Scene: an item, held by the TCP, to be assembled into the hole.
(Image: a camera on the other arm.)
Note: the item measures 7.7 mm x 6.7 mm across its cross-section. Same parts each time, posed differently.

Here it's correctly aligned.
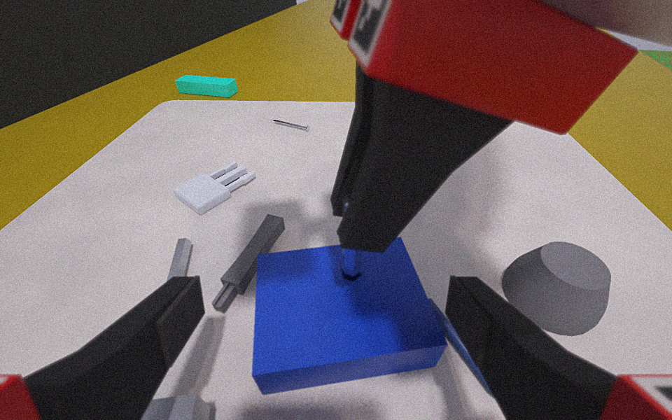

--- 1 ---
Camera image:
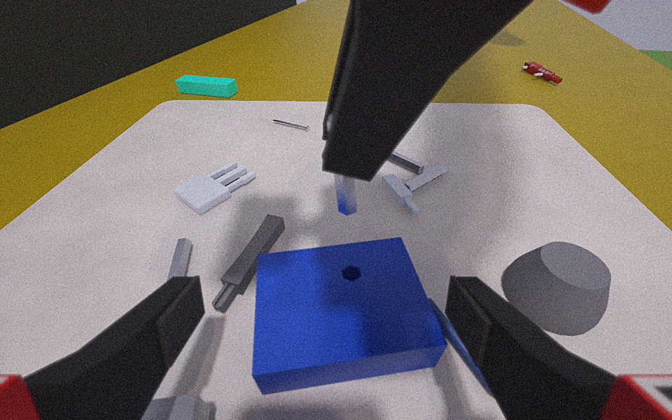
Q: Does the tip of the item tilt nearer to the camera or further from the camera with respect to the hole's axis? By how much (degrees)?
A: further, 3°
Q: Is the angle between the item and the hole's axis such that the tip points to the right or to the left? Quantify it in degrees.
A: right, 5°
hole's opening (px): (351, 272)
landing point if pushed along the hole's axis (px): (346, 254)

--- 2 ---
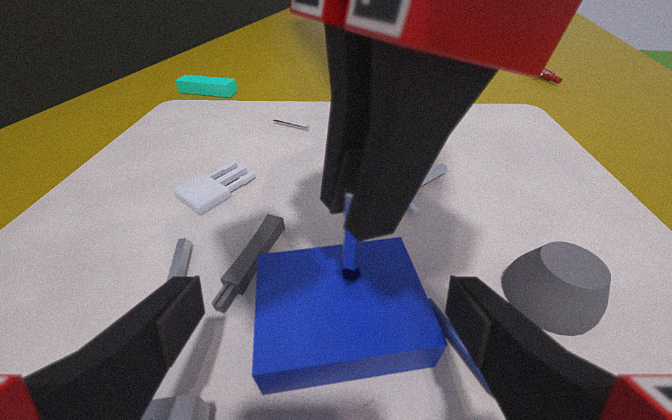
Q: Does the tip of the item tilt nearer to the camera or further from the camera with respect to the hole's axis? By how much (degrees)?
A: 0°
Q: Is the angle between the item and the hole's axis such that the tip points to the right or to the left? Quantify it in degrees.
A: 0°
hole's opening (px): (351, 272)
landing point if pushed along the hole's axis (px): (351, 272)

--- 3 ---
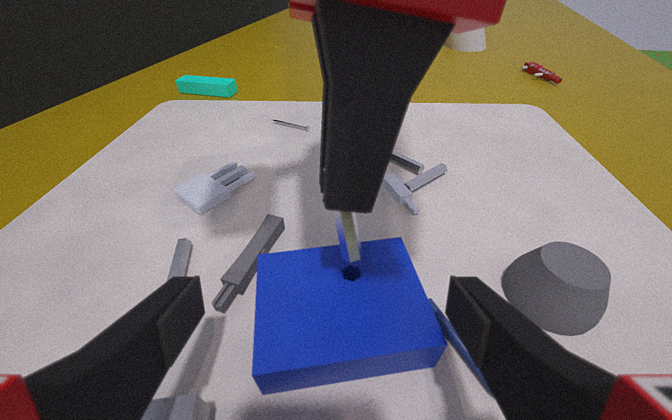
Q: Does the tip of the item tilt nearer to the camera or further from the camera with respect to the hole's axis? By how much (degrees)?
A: nearer, 15°
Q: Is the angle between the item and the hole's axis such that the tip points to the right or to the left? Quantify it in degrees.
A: right, 11°
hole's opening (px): (351, 272)
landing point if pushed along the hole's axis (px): (351, 275)

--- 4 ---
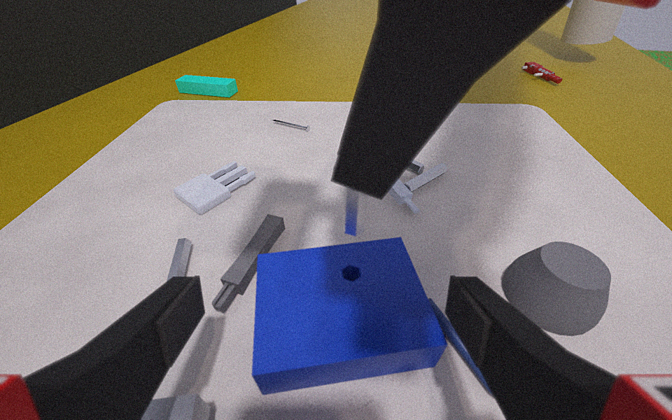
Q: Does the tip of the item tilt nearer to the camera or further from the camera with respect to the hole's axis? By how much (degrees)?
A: nearer, 3°
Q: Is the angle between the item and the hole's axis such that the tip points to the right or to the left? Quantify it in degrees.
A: left, 1°
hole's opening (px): (351, 272)
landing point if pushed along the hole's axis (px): (351, 272)

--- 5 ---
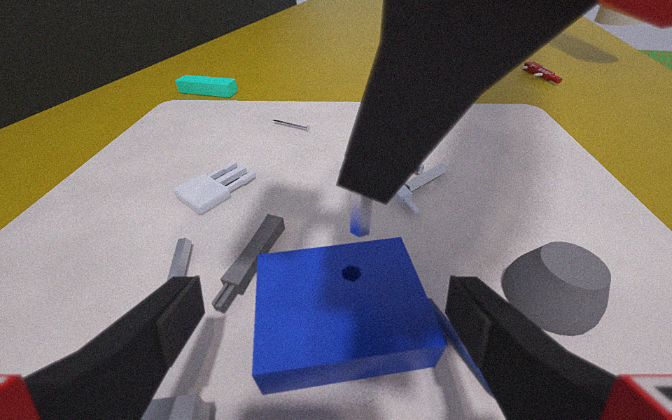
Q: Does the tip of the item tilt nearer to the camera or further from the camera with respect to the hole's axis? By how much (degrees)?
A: nearer, 1°
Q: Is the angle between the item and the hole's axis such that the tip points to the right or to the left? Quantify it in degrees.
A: 0°
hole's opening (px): (351, 272)
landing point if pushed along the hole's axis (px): (357, 271)

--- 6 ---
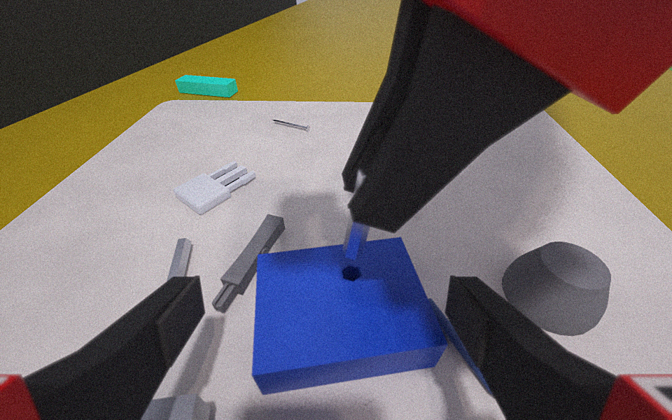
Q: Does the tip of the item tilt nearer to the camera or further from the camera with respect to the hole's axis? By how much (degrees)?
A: nearer, 2°
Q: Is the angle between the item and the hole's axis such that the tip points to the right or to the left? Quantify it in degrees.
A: left, 7°
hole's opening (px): (351, 272)
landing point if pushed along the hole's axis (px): (351, 272)

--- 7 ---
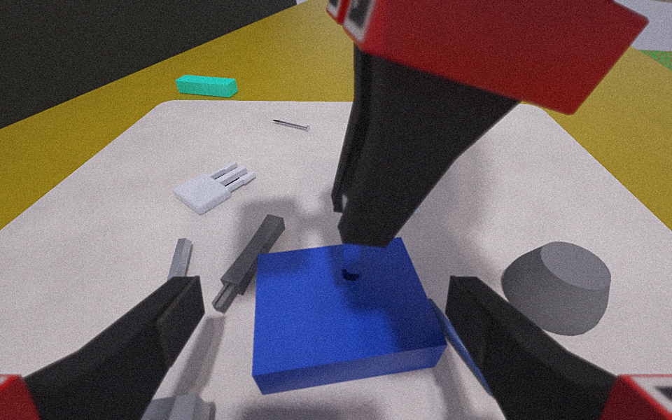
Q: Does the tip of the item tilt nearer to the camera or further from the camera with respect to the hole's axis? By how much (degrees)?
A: nearer, 1°
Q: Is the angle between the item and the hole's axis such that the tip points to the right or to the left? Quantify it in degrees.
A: right, 1°
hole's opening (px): (351, 272)
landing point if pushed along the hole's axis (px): (353, 275)
